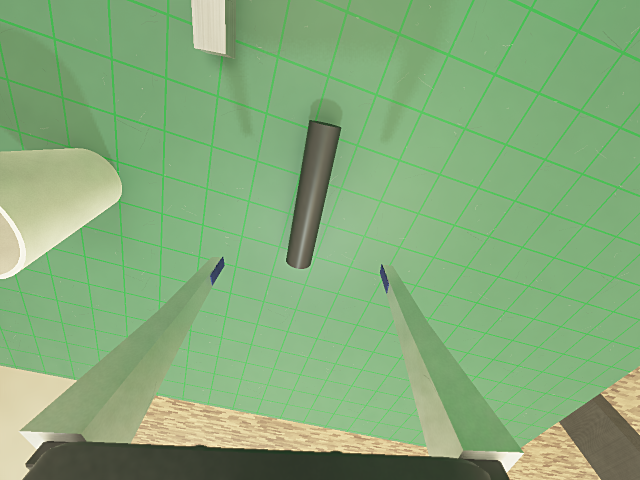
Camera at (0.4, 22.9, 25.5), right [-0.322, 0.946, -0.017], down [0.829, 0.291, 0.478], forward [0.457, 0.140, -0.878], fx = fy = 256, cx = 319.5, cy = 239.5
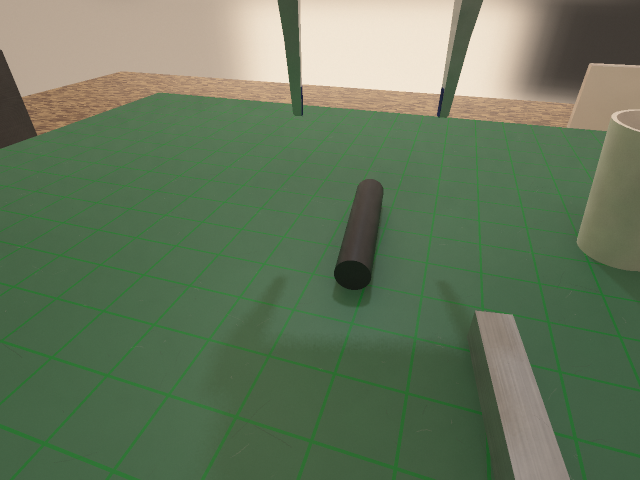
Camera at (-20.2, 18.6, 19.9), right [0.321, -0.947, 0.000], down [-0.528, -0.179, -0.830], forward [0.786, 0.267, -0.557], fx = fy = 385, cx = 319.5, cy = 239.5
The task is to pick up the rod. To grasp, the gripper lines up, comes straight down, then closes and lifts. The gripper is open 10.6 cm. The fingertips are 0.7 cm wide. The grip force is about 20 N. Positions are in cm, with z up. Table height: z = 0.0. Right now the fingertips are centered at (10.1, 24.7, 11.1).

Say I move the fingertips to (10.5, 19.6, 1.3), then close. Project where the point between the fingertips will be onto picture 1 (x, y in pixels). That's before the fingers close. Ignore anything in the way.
(259, 198)

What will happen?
A finger hits the rod on the way in.
